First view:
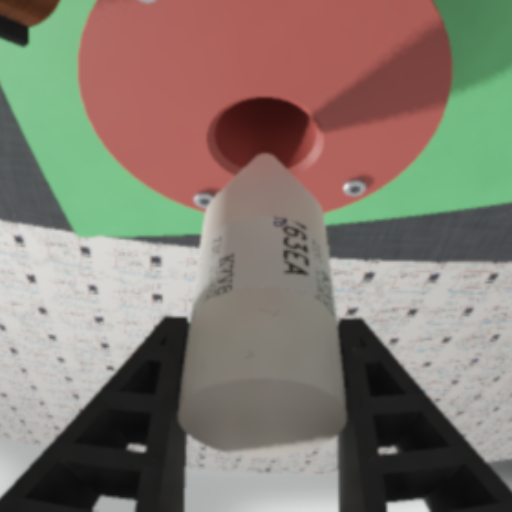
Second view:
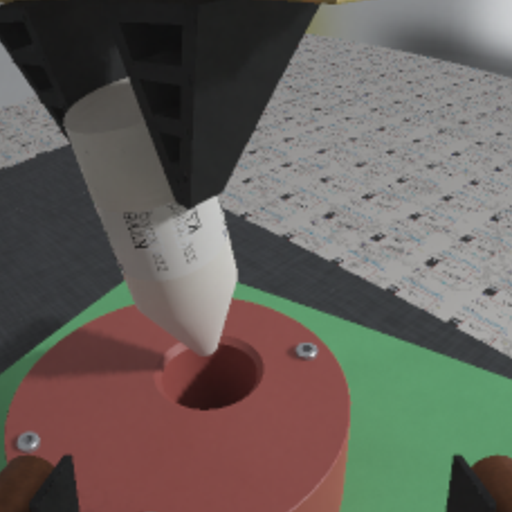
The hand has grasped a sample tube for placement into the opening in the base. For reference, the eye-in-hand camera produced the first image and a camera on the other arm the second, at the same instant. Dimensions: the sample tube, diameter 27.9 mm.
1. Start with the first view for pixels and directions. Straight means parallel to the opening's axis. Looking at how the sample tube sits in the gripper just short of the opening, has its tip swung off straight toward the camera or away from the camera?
Its tip has swung 10° away from the camera.
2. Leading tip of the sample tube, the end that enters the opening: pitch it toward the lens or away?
Toward the lens
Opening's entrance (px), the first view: (265, 141)
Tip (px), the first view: (265, 164)
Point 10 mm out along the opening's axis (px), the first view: (265, 166)
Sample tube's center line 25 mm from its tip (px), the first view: (264, 225)
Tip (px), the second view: (205, 346)
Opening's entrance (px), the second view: (208, 370)
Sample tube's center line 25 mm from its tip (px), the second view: (184, 282)
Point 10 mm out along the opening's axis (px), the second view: (205, 344)
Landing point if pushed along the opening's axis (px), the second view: (208, 369)
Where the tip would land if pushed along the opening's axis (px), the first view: (265, 142)
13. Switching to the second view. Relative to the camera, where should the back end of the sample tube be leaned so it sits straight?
Away from the camera
